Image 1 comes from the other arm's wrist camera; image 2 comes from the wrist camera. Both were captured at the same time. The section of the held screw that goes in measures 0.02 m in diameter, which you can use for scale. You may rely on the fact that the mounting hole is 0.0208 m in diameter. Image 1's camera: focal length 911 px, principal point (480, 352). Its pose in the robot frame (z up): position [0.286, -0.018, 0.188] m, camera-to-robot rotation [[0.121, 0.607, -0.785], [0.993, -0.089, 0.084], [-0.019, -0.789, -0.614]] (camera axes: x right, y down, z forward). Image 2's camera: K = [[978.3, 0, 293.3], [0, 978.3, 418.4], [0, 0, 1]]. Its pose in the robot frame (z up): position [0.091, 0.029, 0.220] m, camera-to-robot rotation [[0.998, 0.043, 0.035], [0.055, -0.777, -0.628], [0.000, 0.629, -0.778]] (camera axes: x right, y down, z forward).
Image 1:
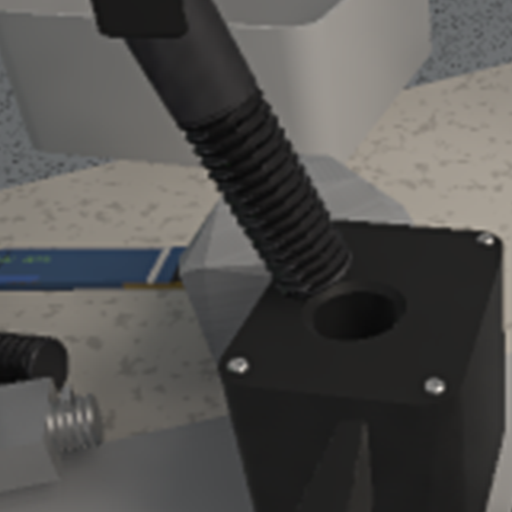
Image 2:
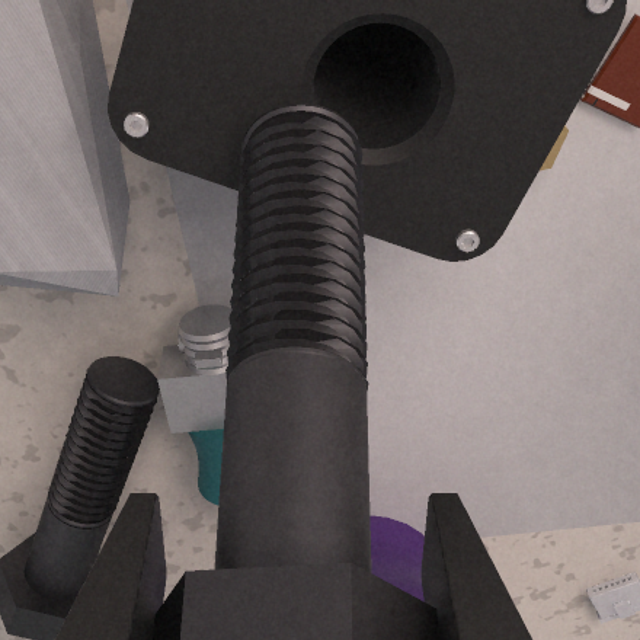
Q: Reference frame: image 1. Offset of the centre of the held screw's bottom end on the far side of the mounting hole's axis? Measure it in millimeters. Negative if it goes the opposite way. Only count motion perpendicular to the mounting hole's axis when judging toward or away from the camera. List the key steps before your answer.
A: Image 1: tip at (317, 274), mounting hole at (354, 309)
Image 2: tip at (301, 148), mounting hole at (377, 93)
Let g be the gap along the axis, d the offset away from image 1's camera, and s the offset to the right in image 1
s ≈ -7.7 mm
In image 1 it looks 9.5 mm out along the axis: 0.82 g + 0.57 d + 0.01 s = 9.5
In image 2 it looks -13.7 mm across the axis (right is positive): -0.98 d + 0.2 s = -13.7
Solving: g = 3.1 mm, d = 12.4 mm
So: 12.4
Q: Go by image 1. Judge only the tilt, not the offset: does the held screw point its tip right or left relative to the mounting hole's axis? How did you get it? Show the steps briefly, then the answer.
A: Tip at (317, 274)
50 mm back along its center line: (209, 90)
If it were straight, that would be at (286, 73)
The difference has a component of 79.3 px left
At about 4.87 px/mm, that's 79.3 / 4.87 = 16.3 mm
Its rear end leans asin(16.3 / 50) = 19° that way, so its tip points right
So: right
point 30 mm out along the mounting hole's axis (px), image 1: (340, 195)
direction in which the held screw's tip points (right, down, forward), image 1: [0.34, 0.72, 0.61]
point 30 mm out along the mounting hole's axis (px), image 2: (391, 173)
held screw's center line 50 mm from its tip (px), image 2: (296, 404)
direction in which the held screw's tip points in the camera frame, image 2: [0.02, -0.85, 0.53]
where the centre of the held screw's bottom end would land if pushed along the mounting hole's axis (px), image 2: (301, 140)
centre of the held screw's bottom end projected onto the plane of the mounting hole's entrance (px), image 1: (318, 284)
